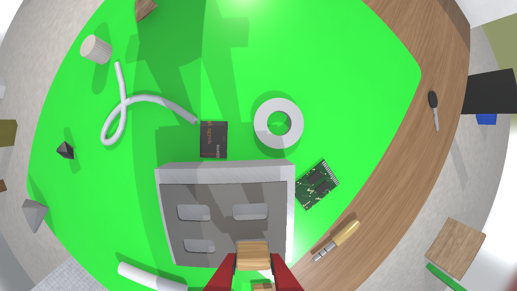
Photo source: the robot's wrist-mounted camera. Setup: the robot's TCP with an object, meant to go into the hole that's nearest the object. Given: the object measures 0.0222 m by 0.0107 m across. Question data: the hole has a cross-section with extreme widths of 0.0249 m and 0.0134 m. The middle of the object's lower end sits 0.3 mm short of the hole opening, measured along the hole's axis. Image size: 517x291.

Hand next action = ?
Twist the object 2° anticlockwise, as seen from its rear end. Then slide it straight in.

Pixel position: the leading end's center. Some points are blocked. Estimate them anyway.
(252, 246)

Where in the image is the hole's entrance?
(252, 246)

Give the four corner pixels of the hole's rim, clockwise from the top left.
(234, 239), (268, 238), (268, 252), (236, 253)

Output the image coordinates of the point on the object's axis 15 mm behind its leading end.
(253, 258)

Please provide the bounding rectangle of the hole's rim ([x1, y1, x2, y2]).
[234, 238, 268, 253]

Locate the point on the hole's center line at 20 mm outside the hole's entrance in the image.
(253, 262)

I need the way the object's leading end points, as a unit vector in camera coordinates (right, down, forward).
[-0.08, -0.05, 1.00]

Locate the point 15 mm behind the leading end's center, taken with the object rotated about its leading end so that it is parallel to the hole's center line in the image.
(253, 258)

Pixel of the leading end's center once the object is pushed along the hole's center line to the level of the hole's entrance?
(252, 246)
